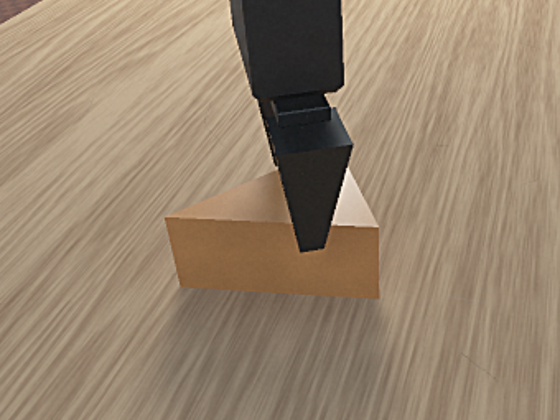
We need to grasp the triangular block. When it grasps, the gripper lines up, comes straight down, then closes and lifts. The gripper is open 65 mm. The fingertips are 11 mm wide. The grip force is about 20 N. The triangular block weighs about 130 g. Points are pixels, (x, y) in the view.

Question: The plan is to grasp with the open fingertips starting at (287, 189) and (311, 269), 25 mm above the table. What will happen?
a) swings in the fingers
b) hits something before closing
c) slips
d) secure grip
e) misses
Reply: d
